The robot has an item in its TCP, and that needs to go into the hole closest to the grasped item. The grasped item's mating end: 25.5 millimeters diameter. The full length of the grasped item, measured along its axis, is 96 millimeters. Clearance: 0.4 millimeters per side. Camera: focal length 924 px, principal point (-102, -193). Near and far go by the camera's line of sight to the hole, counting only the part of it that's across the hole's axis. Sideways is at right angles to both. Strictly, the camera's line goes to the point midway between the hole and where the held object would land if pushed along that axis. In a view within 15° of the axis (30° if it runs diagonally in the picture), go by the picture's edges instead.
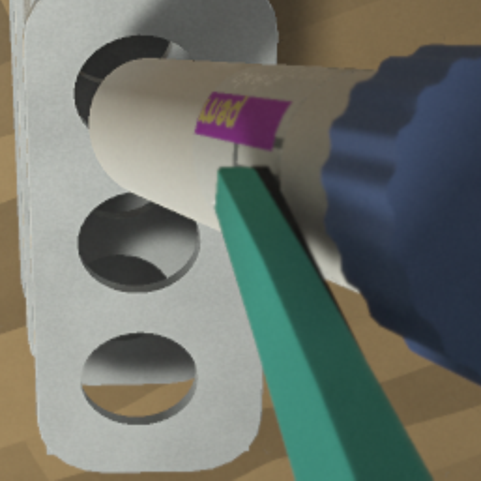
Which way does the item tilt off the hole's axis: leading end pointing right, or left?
Left
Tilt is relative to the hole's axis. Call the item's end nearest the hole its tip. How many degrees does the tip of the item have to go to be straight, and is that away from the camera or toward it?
24.9°, toward the camera
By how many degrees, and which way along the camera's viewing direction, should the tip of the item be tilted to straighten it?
24.9° toward the camera
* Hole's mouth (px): (138, 92)
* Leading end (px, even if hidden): (150, 126)
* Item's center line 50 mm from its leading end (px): (286, 158)
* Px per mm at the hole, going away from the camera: 4.3
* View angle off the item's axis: 22.0 degrees
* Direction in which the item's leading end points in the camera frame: [-0.12, 0.24, 0.96]
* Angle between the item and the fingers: 33.5 degrees
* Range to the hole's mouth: 20.5 cm
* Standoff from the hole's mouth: 11 mm
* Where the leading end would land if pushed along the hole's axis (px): (138, 92)
